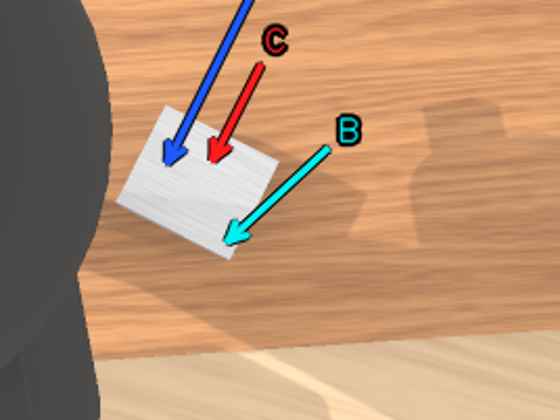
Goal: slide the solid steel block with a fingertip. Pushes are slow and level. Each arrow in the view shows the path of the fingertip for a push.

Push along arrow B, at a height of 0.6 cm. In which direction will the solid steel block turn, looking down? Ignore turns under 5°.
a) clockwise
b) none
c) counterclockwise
a
